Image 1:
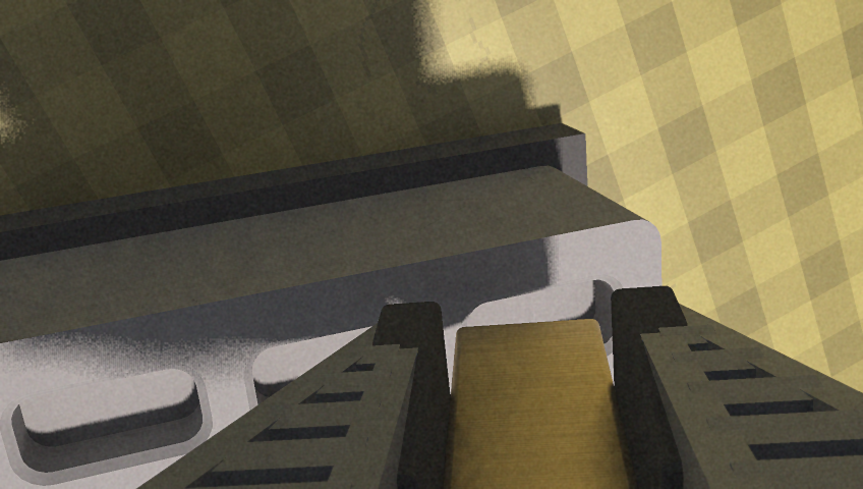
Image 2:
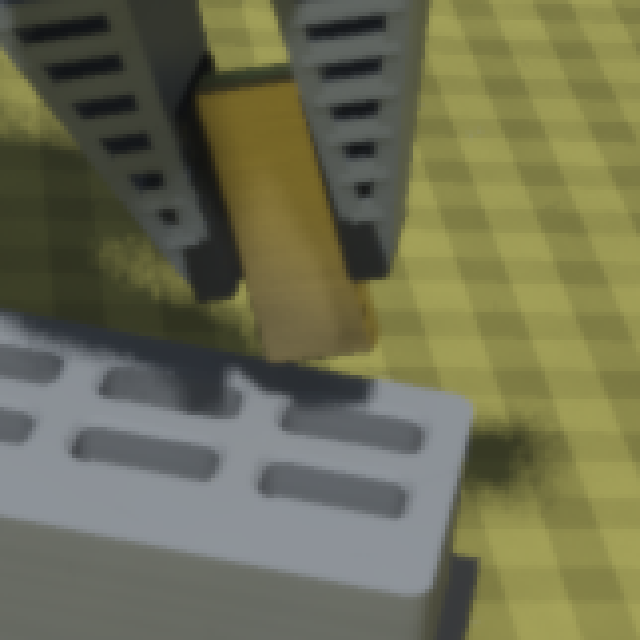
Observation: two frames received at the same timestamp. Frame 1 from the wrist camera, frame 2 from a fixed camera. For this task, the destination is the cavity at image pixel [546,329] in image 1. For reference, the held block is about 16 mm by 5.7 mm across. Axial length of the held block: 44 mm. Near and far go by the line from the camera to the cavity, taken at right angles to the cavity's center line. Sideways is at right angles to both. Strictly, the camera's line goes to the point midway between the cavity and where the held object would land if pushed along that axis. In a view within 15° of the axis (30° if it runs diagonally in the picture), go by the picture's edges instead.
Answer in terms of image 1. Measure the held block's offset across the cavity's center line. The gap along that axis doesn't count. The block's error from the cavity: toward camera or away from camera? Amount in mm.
Toward camera, 5.9 mm.

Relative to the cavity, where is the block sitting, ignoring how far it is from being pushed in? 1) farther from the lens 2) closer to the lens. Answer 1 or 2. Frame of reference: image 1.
2

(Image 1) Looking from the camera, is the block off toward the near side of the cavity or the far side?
Near side

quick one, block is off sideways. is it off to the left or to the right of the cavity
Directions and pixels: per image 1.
to the left

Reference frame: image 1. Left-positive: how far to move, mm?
-2.6 mm

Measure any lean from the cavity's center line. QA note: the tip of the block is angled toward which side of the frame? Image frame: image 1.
Right

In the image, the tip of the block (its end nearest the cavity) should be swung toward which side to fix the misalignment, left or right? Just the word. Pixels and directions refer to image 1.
left
